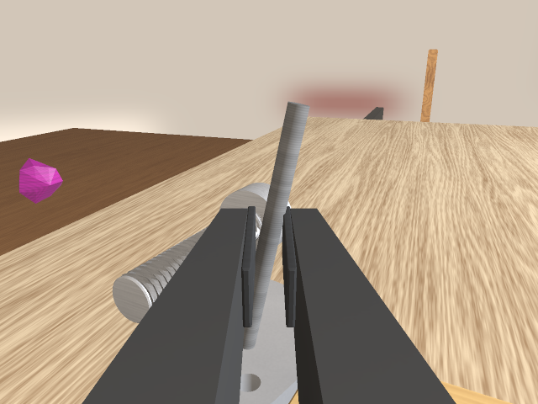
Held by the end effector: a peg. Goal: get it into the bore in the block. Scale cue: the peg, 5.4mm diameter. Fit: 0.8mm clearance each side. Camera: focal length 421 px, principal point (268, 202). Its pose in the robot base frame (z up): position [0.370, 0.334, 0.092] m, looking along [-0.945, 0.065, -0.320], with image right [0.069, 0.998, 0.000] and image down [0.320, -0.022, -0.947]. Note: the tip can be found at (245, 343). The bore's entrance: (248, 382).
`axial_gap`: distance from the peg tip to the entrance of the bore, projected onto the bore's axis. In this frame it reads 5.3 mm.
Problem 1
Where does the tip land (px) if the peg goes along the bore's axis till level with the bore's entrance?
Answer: (246, 358)
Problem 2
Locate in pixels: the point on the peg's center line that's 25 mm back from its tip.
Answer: (262, 267)
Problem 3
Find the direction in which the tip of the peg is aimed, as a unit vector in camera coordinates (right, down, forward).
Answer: [-0.20, 0.93, 0.30]
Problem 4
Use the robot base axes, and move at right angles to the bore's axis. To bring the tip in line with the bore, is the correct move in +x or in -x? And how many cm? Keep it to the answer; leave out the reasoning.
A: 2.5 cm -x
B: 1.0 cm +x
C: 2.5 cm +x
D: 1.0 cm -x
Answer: B
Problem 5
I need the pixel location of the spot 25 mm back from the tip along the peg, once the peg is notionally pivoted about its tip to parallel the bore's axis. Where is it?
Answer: (244, 266)
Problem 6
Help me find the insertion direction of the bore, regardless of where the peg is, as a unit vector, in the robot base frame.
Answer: [0.00, 0.00, -1.00]
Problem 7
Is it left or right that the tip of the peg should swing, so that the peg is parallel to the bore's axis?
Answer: Right
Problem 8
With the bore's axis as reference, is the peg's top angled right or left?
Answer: Right
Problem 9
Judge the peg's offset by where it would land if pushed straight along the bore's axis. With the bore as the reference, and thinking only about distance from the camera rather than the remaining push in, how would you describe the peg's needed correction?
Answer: Closer to the camera
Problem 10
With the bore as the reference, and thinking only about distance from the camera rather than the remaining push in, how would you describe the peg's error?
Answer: Further from the camera than the target
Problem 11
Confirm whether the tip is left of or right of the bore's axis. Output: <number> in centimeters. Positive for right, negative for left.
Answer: 0.0
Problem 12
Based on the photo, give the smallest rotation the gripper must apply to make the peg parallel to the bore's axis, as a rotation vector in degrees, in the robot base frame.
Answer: [12, 0, 0]
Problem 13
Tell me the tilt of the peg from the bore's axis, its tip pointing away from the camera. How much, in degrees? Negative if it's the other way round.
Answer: 0
